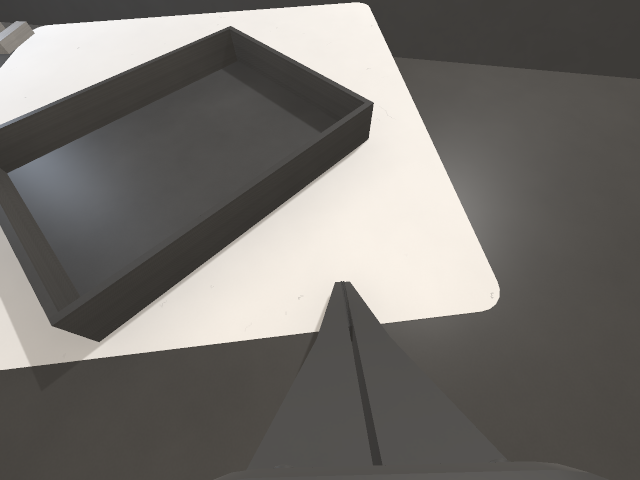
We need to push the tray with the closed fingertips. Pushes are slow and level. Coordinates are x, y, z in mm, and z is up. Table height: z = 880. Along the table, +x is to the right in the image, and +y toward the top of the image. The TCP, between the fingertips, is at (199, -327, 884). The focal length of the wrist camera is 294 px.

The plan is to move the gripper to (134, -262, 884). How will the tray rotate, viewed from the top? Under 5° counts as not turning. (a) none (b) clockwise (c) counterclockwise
a

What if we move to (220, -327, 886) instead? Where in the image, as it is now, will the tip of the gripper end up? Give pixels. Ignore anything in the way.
(383, 285)
